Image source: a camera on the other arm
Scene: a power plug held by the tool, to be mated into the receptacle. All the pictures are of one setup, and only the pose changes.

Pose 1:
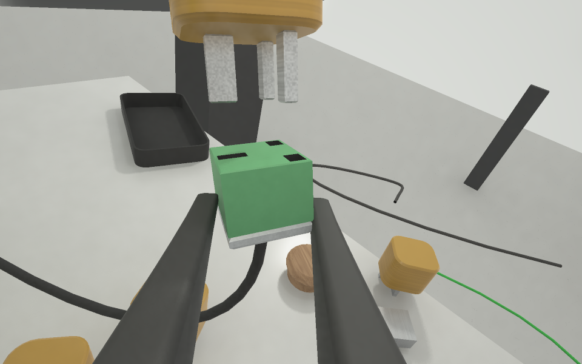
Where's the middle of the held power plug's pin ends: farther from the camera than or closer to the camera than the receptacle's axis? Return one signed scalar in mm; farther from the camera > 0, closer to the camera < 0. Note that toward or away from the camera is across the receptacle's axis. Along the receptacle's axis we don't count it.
2
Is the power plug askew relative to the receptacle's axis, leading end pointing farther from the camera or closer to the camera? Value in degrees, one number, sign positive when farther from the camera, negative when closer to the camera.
-2
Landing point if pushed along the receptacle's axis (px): (252, 151)

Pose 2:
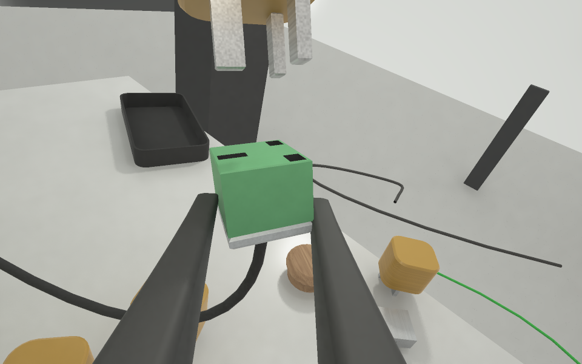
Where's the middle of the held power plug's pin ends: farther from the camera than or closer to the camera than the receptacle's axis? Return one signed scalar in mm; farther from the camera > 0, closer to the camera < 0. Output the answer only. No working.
-3
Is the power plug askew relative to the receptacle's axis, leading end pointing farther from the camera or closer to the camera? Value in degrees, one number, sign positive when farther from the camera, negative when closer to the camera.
-10
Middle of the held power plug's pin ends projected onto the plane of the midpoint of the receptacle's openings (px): (263, 155)

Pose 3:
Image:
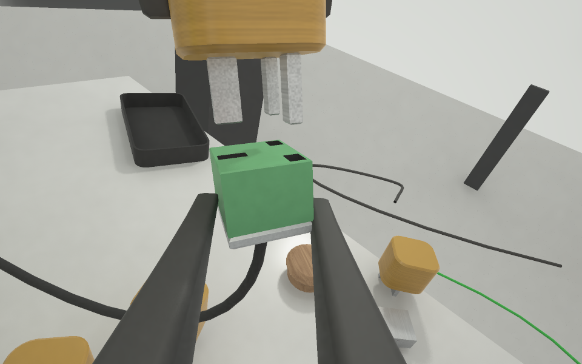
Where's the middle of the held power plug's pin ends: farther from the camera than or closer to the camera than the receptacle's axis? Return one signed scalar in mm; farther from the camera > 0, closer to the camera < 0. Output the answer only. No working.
0
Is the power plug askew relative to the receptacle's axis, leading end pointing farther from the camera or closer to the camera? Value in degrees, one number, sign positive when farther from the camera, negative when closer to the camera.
0
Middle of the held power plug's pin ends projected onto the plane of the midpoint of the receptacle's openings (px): (255, 153)

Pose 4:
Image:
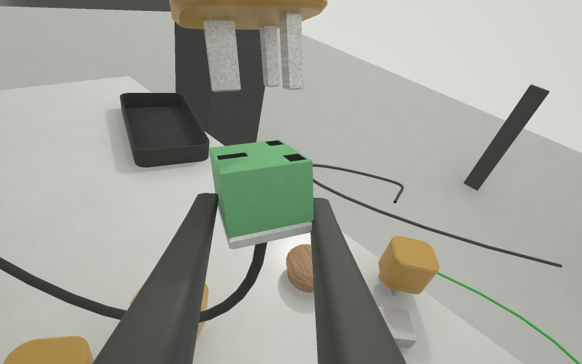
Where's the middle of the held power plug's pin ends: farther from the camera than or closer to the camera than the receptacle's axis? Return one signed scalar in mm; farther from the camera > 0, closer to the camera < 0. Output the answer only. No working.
0
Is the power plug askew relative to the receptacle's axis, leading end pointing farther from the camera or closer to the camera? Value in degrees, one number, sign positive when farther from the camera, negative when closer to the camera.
0
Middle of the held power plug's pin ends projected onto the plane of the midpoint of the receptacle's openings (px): (256, 153)

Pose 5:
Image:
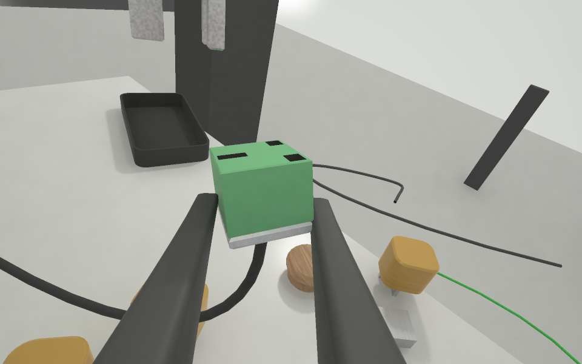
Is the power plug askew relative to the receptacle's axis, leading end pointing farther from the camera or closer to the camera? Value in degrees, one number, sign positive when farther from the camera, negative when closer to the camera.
7
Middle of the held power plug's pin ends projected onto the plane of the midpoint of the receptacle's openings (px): (195, 156)

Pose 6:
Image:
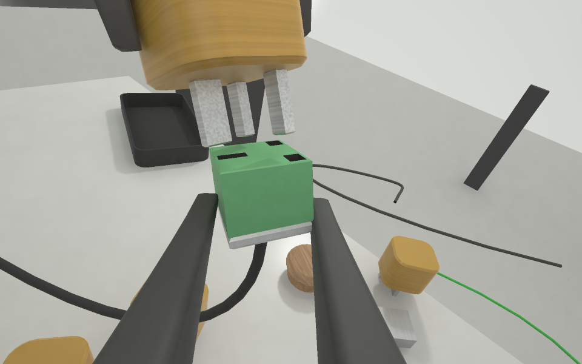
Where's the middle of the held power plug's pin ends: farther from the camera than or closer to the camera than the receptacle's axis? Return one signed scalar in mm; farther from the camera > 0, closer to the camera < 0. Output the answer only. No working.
-1
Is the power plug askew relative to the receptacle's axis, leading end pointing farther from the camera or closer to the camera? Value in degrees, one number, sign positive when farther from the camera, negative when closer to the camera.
-7
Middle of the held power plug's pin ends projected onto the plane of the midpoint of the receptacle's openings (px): (240, 155)

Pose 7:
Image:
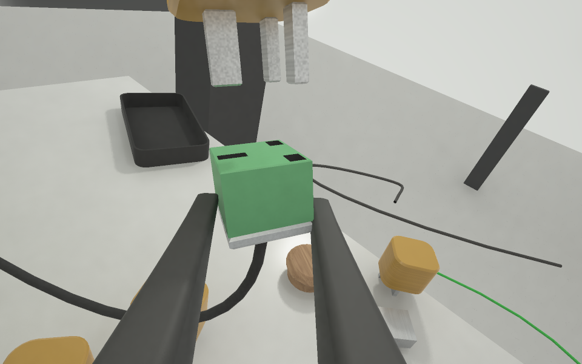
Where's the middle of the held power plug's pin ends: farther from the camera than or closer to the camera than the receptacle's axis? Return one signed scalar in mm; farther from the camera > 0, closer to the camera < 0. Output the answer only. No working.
-4
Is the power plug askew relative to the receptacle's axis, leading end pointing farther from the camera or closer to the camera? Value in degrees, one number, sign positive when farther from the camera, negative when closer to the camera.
0
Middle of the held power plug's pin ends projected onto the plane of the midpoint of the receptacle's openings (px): (258, 156)

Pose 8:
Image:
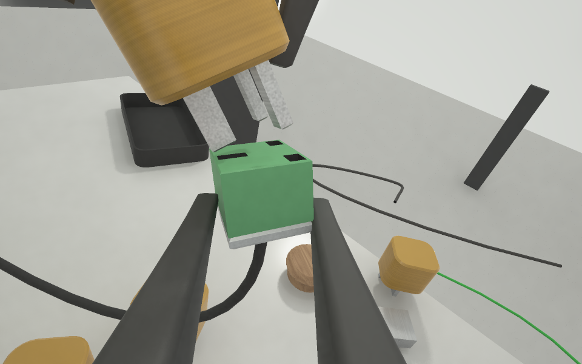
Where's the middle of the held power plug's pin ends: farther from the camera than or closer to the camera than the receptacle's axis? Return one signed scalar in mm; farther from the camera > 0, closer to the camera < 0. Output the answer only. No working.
0
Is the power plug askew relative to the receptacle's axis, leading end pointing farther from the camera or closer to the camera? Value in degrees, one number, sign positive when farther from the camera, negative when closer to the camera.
4
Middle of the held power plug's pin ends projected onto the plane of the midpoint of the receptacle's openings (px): (247, 154)
